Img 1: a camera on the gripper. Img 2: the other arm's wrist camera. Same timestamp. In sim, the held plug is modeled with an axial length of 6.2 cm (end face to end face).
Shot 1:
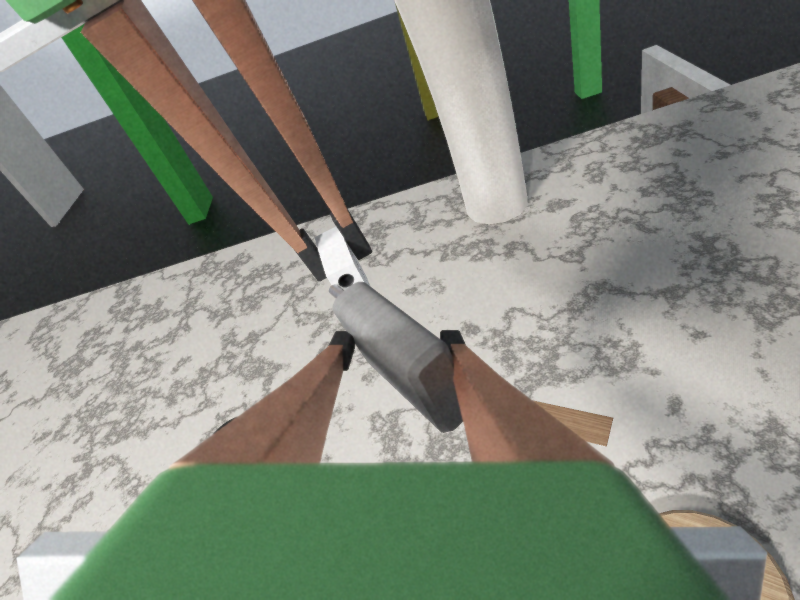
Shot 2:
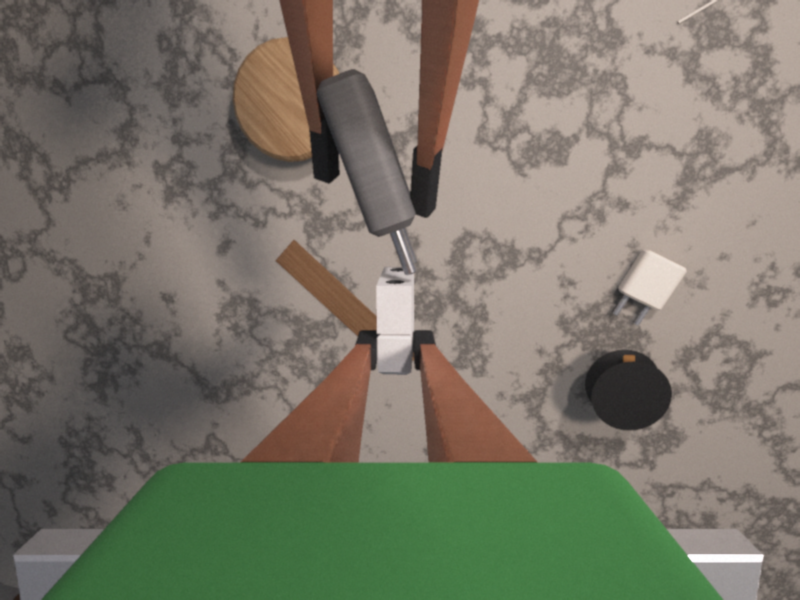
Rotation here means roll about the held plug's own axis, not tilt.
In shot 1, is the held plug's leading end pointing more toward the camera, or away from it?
Away
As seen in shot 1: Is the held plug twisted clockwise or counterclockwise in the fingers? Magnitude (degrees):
24 deg counterclockwise
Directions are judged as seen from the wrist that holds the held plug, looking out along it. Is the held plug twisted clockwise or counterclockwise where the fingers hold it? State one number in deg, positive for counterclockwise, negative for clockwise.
24
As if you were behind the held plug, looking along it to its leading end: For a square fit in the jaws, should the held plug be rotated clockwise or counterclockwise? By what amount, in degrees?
24 deg clockwise
